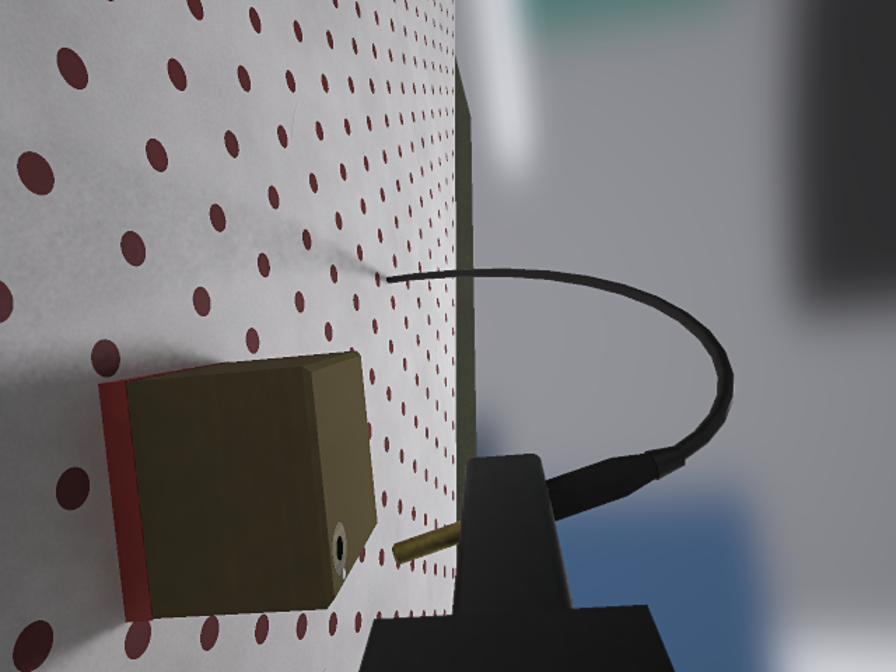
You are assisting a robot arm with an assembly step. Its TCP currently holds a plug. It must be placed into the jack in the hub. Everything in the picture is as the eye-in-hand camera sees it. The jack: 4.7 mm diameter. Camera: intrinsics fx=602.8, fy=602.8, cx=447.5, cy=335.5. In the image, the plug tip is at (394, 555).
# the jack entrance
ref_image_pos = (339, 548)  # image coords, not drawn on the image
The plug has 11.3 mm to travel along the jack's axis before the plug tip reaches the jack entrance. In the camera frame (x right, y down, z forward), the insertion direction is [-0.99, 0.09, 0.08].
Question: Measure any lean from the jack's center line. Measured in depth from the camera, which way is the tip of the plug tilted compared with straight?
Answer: Toward the camera

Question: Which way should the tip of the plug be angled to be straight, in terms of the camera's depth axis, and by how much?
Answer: Away from the camera, 5°

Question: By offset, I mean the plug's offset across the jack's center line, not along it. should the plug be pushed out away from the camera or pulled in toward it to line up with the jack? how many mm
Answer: pushed out away from the camera, 2.0 mm

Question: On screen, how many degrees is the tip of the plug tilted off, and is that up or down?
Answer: 15°, down
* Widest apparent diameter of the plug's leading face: 15 px
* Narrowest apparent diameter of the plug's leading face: 2 px
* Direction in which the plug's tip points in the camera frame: [-0.95, 0.30, -0.08]
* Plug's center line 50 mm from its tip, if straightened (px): (660, 538)
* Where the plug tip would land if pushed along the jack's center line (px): (336, 558)
